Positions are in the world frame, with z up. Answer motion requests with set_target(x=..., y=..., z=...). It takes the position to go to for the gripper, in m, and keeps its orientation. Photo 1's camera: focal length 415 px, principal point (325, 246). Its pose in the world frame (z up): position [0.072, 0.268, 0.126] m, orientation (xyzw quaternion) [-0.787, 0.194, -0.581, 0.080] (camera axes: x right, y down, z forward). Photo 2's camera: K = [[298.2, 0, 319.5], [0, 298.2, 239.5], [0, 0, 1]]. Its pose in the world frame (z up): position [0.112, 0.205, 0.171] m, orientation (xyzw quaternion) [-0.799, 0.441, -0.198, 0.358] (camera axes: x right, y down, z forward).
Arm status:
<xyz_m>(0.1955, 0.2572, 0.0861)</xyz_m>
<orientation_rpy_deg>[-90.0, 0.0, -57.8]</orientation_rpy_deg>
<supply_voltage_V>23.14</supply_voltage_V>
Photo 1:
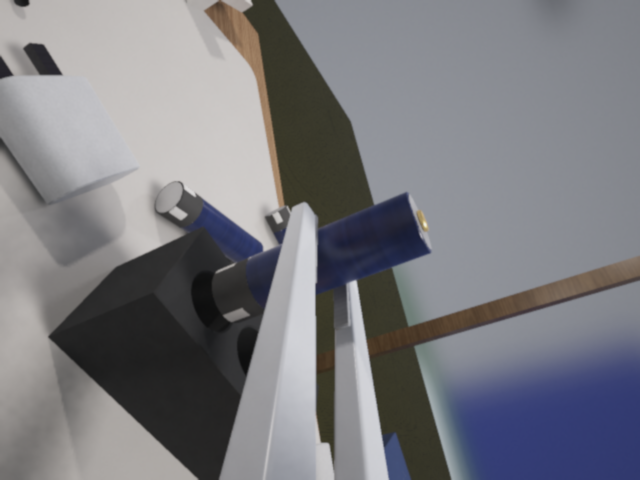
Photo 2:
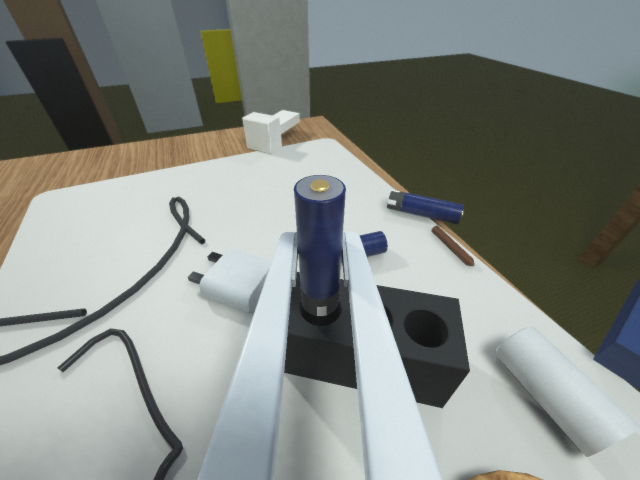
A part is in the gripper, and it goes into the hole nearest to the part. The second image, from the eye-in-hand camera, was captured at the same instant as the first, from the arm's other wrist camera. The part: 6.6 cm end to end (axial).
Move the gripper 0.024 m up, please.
set_target(x=0.1955, y=0.2572, z=0.1101)

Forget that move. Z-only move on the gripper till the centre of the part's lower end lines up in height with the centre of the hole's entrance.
set_target(x=0.1955, y=0.2572, z=0.0794)
